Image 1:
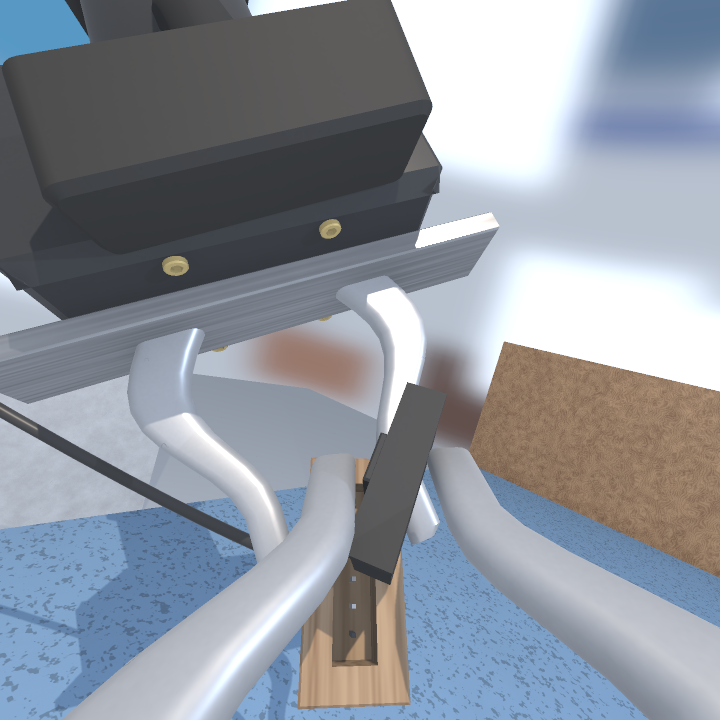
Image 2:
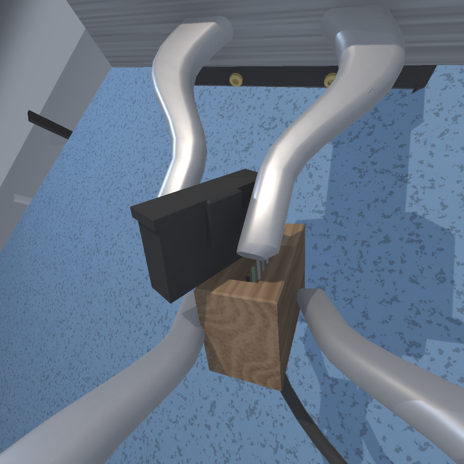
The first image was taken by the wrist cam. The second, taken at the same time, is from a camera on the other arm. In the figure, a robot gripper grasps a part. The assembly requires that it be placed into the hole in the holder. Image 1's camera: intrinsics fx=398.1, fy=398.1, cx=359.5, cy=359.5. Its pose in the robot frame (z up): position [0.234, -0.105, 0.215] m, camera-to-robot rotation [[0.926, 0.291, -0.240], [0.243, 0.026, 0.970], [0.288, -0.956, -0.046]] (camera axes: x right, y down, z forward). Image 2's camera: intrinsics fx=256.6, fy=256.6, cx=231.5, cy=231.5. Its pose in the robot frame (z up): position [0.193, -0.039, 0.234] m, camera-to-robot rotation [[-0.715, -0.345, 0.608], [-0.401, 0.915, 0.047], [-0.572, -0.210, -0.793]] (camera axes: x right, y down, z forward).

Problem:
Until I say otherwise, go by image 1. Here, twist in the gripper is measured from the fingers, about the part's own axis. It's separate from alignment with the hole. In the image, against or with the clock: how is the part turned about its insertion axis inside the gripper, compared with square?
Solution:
with the clock
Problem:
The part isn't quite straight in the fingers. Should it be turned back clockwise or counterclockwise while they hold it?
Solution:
It should be turned back counterclockwise, 24 degrees.
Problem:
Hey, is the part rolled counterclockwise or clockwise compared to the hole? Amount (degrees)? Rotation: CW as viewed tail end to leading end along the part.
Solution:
Clockwise, 22°
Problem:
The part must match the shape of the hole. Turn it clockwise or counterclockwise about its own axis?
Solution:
Counterclockwise
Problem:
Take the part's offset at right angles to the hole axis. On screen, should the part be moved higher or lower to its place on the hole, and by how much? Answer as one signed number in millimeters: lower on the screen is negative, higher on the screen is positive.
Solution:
-11.1 mm
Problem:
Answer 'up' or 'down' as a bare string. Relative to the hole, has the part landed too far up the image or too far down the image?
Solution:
up
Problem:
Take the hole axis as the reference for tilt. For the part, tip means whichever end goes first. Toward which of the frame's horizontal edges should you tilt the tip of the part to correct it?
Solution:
Toward the top edge
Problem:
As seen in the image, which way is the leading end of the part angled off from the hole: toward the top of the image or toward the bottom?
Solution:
bottom
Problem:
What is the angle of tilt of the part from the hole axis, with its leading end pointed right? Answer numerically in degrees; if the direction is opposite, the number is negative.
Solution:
9
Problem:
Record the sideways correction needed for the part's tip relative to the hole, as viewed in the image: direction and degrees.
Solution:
Left, 9°
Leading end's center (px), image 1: [397, 500]
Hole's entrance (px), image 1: [354, 565]
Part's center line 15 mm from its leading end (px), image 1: [399, 473]
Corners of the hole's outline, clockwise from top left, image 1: [335, 482], [373, 483], [377, 665], [331, 666]
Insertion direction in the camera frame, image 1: [-0.11, 0.51, 0.85]
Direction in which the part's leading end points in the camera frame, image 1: [0.05, 0.59, 0.81]
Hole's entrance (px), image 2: [260, 249]
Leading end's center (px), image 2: [212, 264]
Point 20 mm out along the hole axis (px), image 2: [254, 172]
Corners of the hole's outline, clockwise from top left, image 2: [261, 227], [285, 229], [257, 283], [225, 278]
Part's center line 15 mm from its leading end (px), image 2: [210, 206]
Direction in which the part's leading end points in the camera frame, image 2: [-0.01, 0.86, 0.52]
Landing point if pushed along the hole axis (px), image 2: [213, 268]
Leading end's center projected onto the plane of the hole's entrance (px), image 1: [396, 501]
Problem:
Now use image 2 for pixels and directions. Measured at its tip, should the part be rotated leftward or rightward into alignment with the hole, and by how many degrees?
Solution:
Rightward, 6°
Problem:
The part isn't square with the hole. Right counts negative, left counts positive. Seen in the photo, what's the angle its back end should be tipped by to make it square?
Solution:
6°
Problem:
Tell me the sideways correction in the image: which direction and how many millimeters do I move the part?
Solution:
Right, 12.0 mm
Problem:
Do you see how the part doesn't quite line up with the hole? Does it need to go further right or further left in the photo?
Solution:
It needs to go further right.
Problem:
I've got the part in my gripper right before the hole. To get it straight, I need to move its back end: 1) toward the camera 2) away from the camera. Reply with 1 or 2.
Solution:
2
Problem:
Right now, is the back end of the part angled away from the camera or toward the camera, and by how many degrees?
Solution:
Toward the camera, 9 degrees
